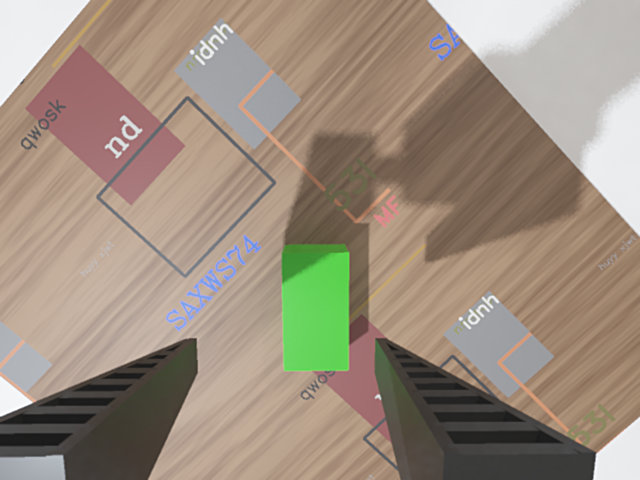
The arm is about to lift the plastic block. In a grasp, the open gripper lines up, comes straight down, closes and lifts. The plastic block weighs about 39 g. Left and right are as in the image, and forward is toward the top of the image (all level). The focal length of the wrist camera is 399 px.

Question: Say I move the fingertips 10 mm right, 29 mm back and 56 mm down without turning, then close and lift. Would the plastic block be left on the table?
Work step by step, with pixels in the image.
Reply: Open fingertips: (251, 360) and (376, 360)
Their height above the table: 8 mm
Way in: clear.
The fingers overlap it by 16 mm from their tips.
Width at the pads: 30 mm
Once gripped, the pads press on it head-on.
Weight: about 39 g
Center of mass: (315, 305), 28 mm horizontally from the middle of where it's gripped
The pads can hold that.
Answer: No

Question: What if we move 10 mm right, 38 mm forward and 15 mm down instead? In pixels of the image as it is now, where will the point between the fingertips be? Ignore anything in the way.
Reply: (314, 245)

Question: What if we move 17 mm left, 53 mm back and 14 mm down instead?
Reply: (250, 460)
